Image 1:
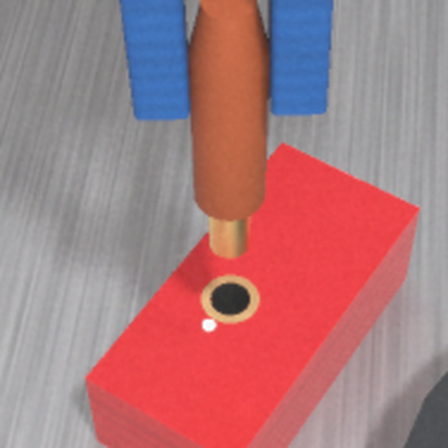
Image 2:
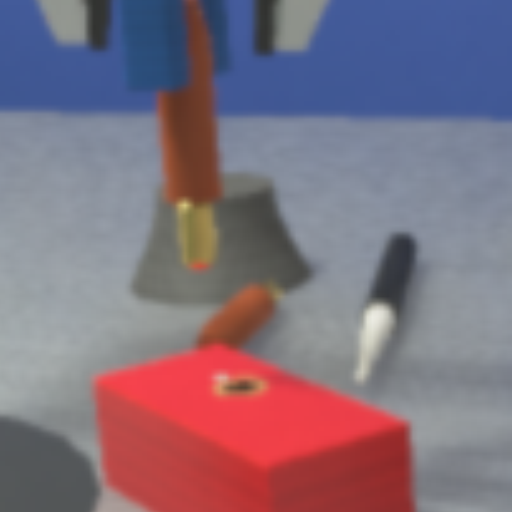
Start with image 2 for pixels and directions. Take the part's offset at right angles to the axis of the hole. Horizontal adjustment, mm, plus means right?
5 mm
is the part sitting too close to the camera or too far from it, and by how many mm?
too far from the camera, 2 mm
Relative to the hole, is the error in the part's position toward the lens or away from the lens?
Away from the lens
